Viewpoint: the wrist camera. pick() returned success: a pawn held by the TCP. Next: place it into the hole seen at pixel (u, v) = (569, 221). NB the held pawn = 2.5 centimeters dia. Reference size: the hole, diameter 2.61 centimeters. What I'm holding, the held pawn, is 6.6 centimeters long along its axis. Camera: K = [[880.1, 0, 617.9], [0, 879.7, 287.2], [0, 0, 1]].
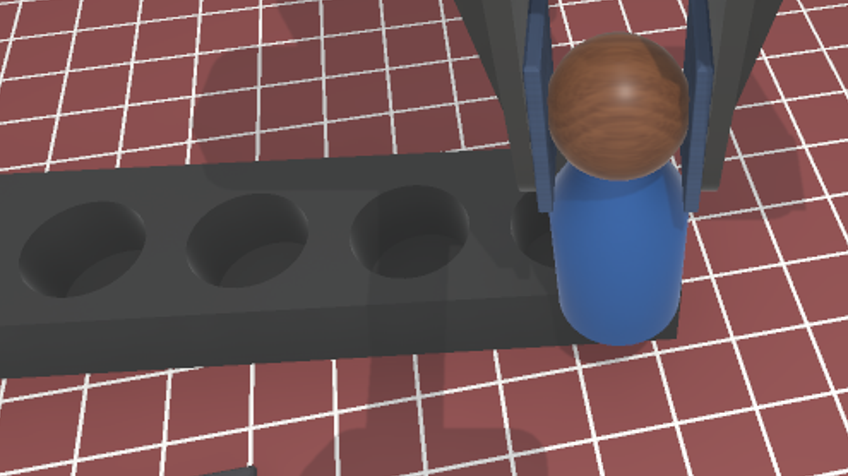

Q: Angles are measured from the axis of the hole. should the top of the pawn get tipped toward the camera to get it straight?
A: no
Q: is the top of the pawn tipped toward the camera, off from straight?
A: yes
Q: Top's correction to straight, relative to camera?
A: 3° away from the camera.
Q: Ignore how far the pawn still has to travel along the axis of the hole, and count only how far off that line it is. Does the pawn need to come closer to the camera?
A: No.
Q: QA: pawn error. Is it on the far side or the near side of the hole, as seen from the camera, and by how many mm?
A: Near side, 20.5 mm
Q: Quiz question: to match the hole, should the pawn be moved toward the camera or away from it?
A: Away from it
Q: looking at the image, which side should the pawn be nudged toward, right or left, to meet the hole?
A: left
